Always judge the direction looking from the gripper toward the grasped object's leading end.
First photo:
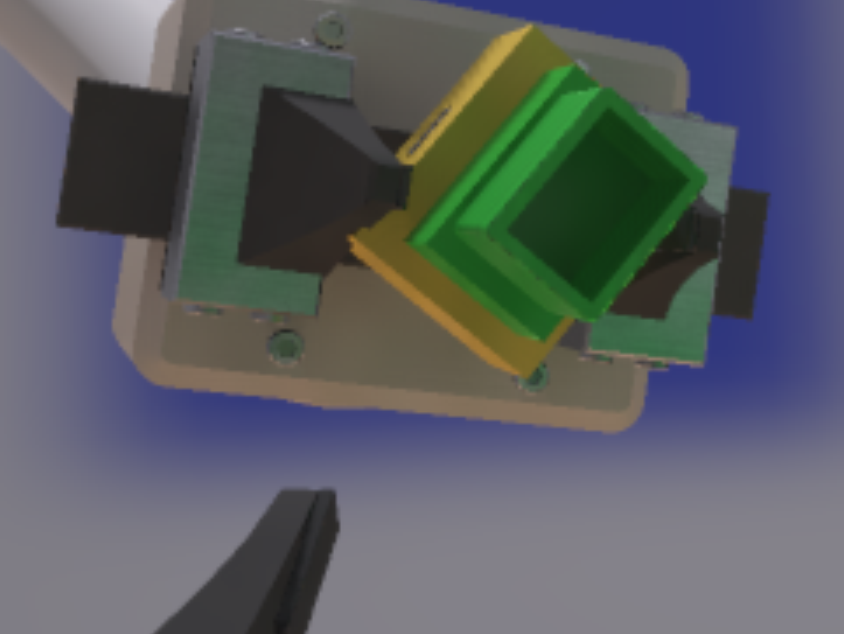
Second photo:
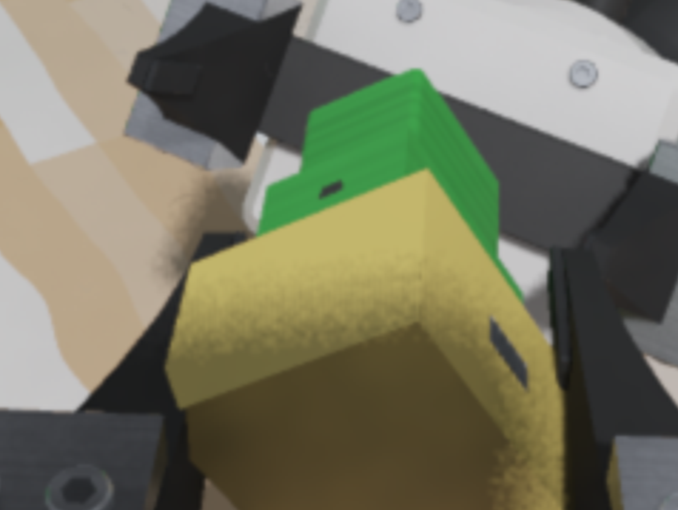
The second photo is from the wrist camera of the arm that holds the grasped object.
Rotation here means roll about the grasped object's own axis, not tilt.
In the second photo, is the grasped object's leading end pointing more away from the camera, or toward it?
Away
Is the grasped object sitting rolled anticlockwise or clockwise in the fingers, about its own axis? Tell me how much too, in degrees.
32° anticlockwise
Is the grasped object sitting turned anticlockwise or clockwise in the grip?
Anticlockwise
